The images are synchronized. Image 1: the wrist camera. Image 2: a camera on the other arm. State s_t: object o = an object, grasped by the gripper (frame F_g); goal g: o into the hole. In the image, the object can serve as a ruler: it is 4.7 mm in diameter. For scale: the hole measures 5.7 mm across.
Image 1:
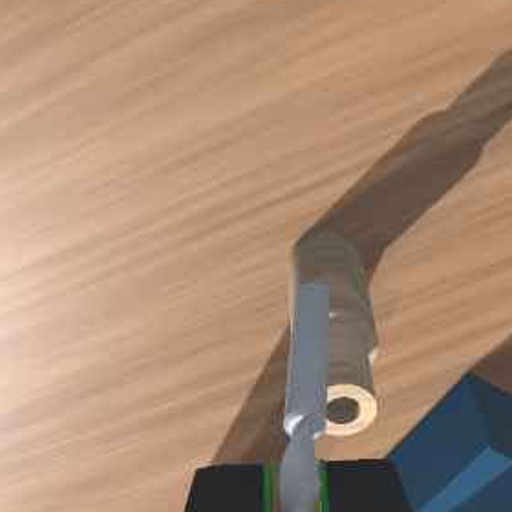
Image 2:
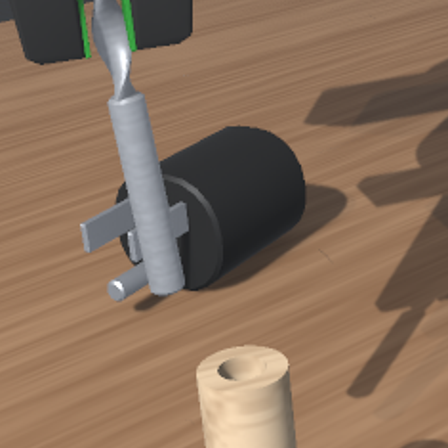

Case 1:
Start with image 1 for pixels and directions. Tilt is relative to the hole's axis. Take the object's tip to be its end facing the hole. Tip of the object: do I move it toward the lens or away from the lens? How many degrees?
Toward the lens, 2°
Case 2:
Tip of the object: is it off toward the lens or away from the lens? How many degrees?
Away from the lens, 2°
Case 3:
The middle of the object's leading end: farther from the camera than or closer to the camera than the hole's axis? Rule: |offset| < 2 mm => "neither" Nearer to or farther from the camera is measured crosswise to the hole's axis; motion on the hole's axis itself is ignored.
Closer
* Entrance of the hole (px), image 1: [342, 410]
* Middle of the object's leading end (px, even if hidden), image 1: [311, 295]
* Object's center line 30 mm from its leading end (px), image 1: [303, 448]
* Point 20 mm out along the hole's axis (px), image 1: [353, 509]
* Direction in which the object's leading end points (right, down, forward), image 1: [0.05, -0.49, 0.87]
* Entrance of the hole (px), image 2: [242, 368]
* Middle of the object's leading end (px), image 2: [168, 289]
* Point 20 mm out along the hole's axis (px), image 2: [223, 206]
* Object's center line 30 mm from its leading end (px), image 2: [119, 70]
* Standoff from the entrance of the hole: 1 mm
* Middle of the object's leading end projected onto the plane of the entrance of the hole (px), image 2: [169, 297]
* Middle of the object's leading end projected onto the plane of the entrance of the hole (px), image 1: [311, 290]
